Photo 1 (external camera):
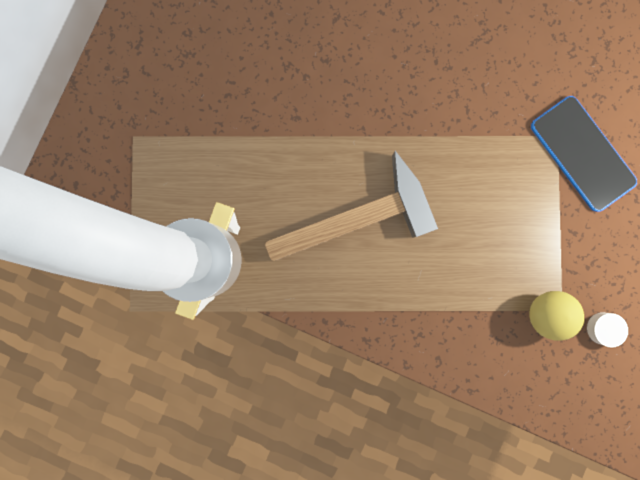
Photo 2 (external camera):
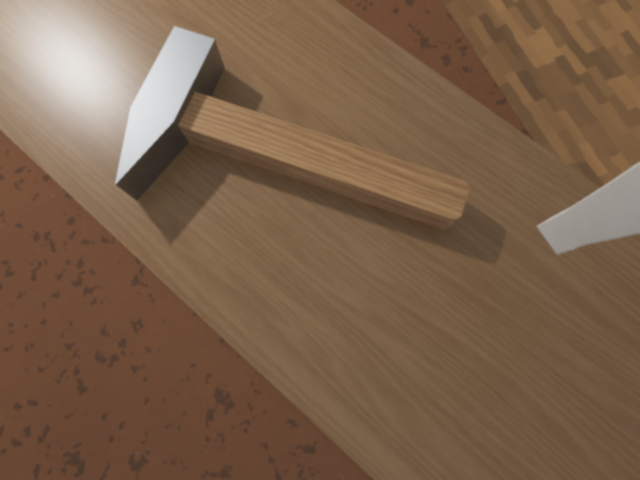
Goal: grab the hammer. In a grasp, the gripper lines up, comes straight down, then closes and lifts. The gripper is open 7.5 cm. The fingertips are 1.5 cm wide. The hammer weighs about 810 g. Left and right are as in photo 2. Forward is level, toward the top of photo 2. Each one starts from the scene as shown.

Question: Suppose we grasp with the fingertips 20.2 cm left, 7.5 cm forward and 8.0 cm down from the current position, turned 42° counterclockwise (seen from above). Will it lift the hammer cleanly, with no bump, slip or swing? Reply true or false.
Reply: false

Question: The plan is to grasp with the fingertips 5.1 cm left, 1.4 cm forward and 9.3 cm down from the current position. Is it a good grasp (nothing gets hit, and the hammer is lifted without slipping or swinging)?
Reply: No.
